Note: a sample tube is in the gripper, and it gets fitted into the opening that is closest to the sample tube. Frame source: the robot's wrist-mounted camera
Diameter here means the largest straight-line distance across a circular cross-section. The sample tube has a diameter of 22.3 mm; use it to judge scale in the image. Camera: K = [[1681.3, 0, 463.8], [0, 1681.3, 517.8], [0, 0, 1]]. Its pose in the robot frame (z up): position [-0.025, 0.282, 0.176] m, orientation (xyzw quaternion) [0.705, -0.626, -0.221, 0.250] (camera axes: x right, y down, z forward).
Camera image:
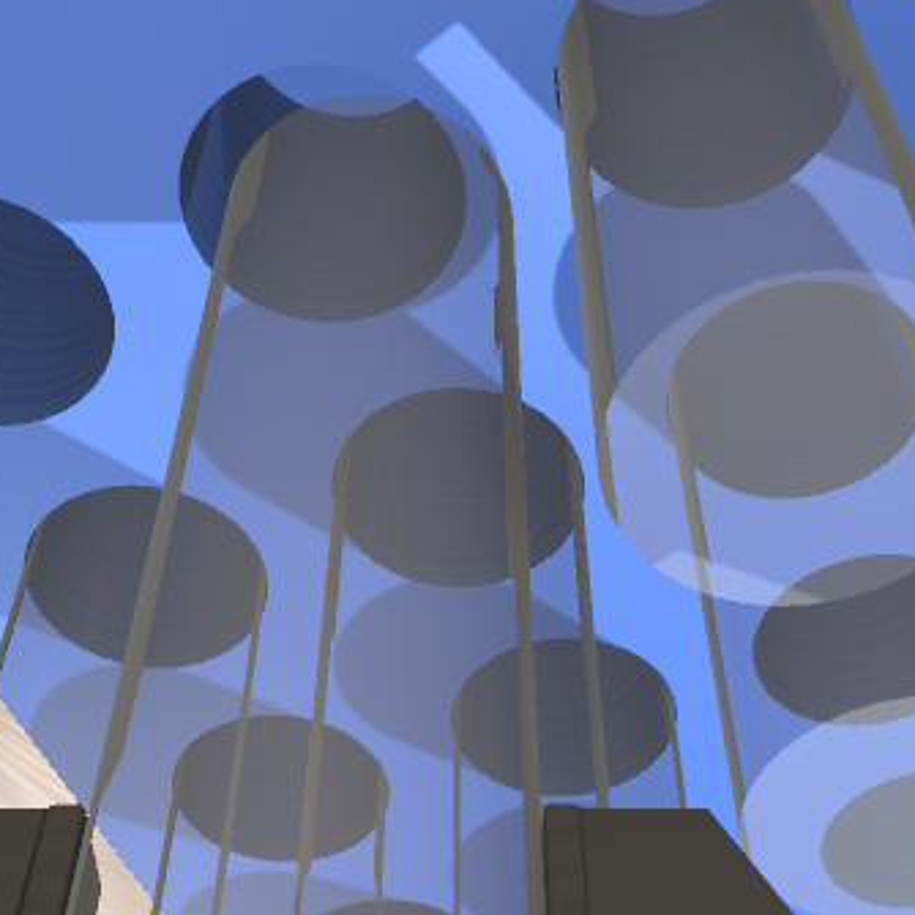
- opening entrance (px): x=323, y=200
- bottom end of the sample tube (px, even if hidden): x=371, y=221
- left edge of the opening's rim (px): x=178, y=181
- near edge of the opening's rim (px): x=336, y=65
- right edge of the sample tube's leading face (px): x=497, y=237
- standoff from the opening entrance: 2.7 mm
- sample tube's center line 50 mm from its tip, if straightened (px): x=332, y=667
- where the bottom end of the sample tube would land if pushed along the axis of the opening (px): x=372, y=205
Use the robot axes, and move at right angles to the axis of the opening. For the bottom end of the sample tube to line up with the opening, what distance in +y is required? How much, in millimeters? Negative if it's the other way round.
3.9
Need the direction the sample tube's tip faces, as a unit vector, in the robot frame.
[0.00, 0.00, -1.00]
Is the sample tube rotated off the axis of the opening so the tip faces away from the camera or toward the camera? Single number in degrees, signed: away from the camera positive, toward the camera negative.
0
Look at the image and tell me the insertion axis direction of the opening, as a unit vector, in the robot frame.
[0.00, 0.00, -1.00]
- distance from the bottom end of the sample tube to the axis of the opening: 3.9 mm
